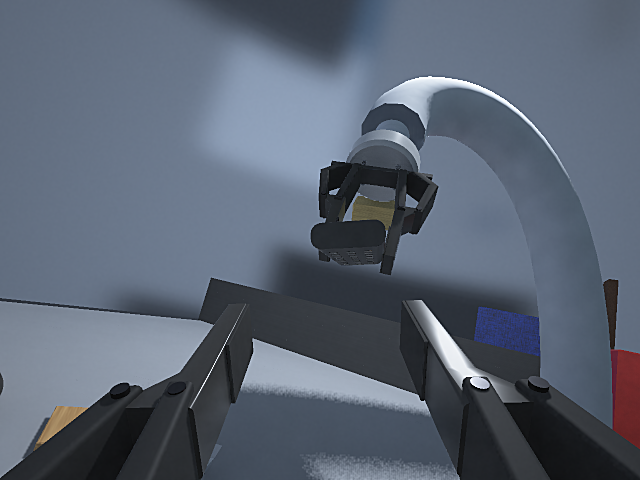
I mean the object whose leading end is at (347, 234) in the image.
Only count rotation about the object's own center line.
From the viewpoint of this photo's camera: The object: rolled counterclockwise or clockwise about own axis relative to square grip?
counterclockwise

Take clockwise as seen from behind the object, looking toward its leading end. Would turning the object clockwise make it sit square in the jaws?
no

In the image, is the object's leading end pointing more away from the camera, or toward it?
toward
